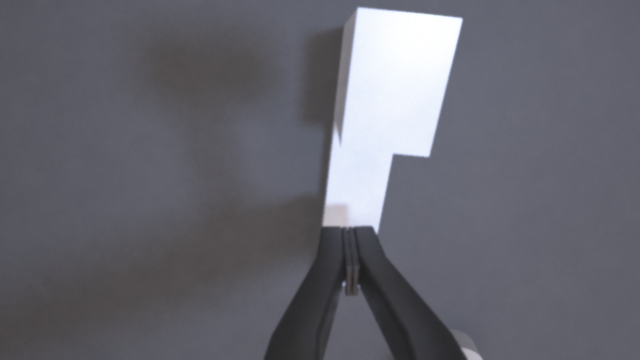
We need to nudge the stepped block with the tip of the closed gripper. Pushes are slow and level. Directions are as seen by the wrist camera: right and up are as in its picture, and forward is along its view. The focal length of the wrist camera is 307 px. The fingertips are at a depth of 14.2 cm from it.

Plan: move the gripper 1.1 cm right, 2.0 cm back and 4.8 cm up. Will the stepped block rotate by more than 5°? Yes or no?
No

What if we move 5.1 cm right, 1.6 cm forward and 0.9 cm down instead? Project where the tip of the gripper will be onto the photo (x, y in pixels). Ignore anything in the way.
[443, 250]

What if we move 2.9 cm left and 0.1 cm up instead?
[284, 237]
